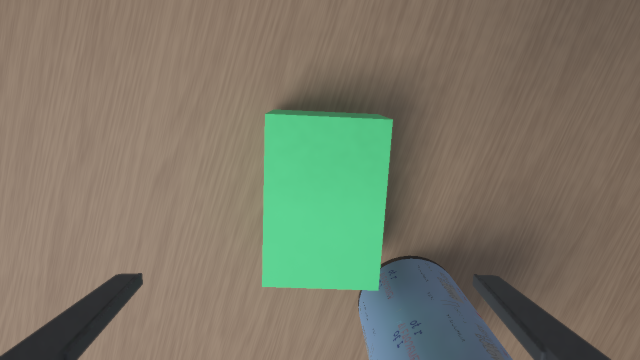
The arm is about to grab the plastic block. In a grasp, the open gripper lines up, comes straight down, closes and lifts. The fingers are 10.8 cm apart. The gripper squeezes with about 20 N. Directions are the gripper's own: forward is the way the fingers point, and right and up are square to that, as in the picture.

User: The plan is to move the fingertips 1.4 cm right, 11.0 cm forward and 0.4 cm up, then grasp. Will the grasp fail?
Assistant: No
